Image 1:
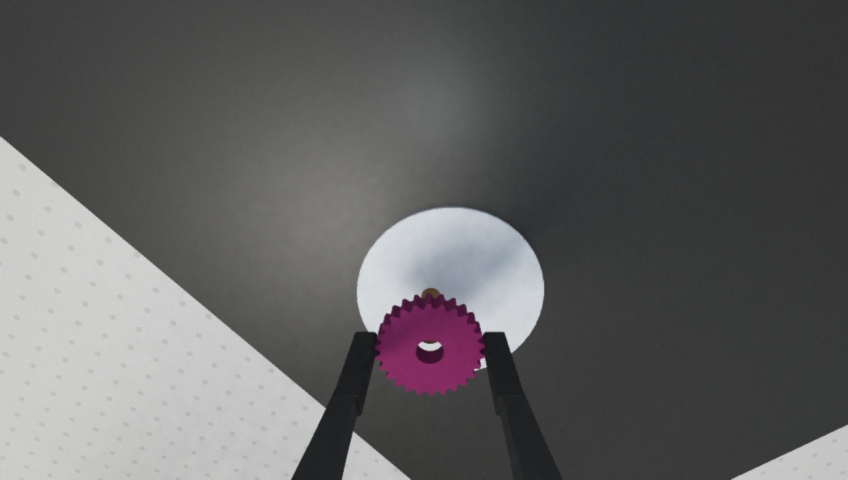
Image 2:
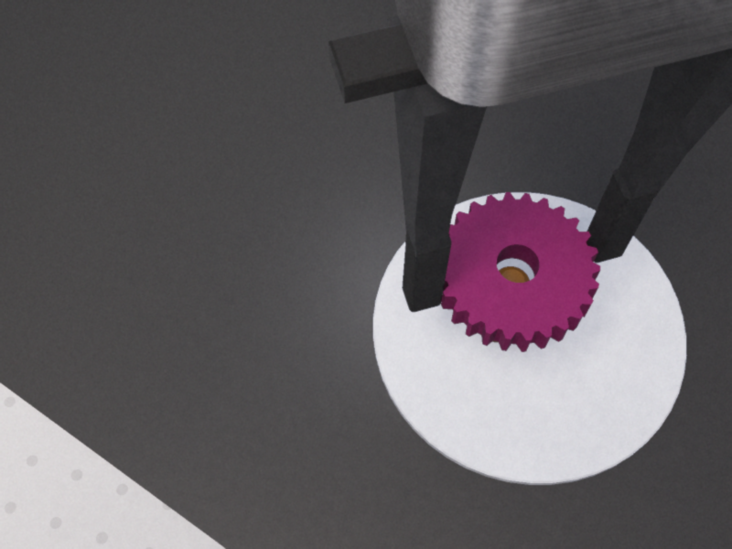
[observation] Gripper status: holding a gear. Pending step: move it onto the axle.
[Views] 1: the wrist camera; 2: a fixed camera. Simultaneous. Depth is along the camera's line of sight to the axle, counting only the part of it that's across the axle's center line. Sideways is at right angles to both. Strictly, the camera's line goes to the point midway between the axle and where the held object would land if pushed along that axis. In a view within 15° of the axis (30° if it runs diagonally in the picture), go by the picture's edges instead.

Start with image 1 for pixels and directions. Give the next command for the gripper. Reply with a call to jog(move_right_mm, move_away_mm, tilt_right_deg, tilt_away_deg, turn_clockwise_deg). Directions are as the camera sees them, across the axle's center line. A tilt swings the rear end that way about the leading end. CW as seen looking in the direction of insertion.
jog(0.0, 0.0, 0, 0, 0)
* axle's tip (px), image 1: [430, 336]
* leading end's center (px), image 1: [430, 339]
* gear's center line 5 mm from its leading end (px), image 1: [429, 346]
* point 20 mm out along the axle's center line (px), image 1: [429, 365]
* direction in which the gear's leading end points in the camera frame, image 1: [0.00, -0.36, 0.93]
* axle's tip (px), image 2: [512, 280]
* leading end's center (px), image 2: [513, 277]
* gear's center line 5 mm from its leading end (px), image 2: [515, 269]
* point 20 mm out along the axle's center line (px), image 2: [522, 250]
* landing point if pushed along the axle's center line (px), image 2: [512, 280]
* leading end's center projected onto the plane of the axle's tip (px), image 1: [430, 336]

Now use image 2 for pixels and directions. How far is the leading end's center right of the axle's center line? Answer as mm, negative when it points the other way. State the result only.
0.0
